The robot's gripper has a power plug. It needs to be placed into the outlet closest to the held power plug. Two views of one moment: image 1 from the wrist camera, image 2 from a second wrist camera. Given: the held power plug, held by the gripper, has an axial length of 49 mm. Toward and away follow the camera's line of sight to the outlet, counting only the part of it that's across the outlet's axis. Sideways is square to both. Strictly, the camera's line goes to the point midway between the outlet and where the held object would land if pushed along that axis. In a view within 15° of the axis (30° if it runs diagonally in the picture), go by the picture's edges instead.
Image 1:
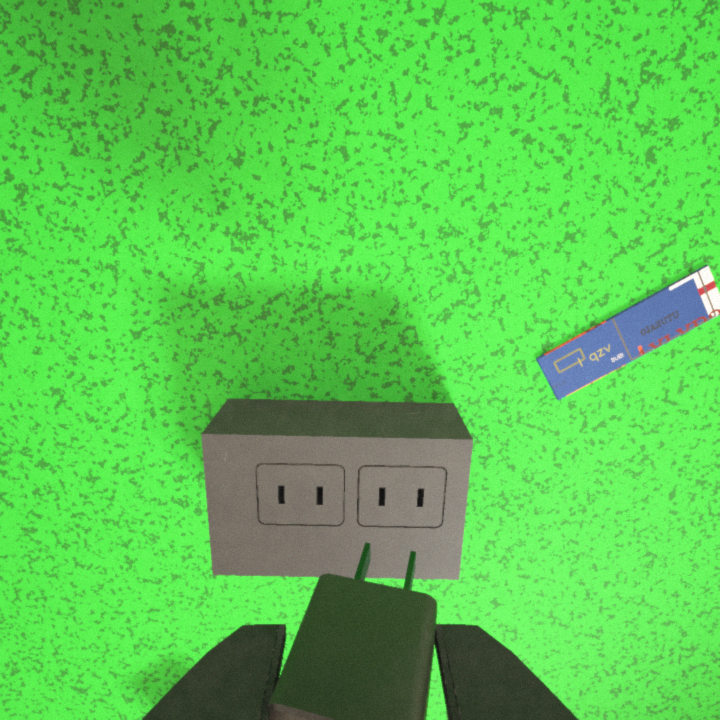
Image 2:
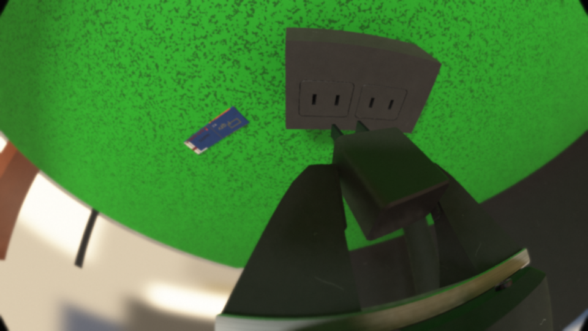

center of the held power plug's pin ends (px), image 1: [390, 554]
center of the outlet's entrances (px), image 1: [401, 497]
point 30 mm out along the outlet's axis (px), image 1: [410, 560]
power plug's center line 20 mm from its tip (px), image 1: [374, 618]
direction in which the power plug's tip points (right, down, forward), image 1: [0.25, -0.41, 0.88]
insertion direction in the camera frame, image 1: [0.00, -0.28, 0.96]
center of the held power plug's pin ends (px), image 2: [345, 127]
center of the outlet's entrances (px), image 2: [325, 99]
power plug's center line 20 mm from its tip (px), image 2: [368, 154]
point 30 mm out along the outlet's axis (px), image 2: [335, 136]
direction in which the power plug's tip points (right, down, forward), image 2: [-0.27, -0.64, 0.72]
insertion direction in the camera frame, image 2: [-0.02, -0.77, 0.64]
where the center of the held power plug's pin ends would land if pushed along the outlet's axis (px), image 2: [335, 97]
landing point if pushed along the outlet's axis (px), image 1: [385, 501]
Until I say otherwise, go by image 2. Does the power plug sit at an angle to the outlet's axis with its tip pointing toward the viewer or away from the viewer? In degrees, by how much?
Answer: 3° away
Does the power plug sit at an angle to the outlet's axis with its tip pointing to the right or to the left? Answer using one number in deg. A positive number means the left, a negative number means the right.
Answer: 16
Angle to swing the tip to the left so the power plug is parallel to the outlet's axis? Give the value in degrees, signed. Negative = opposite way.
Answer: -16
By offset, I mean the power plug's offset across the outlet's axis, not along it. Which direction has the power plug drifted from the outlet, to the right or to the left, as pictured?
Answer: It has drifted to the right.
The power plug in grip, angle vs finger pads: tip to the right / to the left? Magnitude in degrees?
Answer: 14° left
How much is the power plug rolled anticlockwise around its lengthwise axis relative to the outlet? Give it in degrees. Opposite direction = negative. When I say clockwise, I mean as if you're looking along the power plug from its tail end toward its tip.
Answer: 1
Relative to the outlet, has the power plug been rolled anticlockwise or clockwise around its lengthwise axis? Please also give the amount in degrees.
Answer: 1° anticlockwise
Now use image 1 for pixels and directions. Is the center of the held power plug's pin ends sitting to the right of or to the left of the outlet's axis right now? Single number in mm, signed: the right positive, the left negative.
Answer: -5.3
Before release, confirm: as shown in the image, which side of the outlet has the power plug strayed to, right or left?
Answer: Left
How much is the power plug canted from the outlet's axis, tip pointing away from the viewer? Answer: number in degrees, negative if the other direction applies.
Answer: -7
